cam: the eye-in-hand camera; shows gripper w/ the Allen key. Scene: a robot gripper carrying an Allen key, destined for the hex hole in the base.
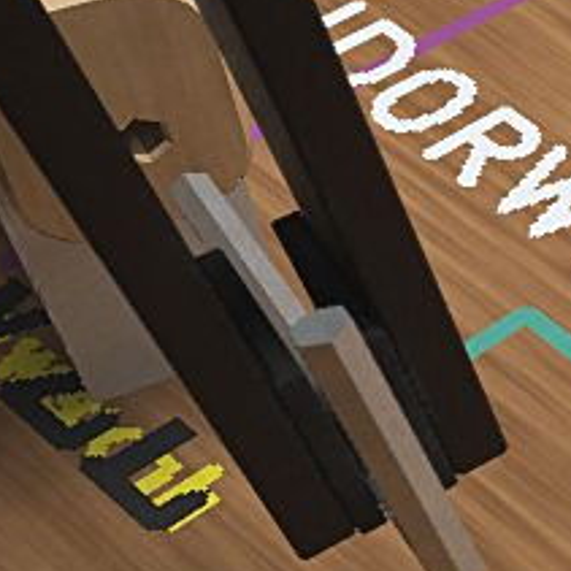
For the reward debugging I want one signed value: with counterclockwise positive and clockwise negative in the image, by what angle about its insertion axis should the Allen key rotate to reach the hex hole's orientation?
-8°

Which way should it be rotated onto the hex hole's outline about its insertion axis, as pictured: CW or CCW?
CW
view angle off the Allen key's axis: 29 degrees
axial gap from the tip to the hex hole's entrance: 0.79 cm
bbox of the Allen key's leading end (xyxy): [168, 171, 214, 207]
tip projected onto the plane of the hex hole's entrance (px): x=155, y=126
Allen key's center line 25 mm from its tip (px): x=301, y=346

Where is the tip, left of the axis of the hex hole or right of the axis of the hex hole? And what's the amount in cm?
0.13 cm right
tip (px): x=191, y=189

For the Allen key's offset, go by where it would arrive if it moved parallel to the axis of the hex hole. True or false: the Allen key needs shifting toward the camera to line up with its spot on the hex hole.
False

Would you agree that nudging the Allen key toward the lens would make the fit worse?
Yes
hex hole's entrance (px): x=142, y=140

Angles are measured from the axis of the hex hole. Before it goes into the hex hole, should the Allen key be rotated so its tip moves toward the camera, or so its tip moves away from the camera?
It should be rotated so its tip moves toward the camera.

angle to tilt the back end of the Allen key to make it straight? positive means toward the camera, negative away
-14°
